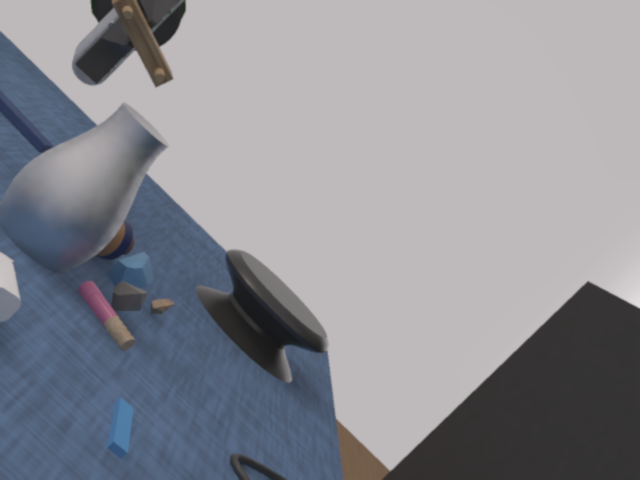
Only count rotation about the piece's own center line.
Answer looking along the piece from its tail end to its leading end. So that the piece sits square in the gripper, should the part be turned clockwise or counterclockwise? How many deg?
19 degrees clockwise
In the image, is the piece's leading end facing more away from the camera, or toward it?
toward
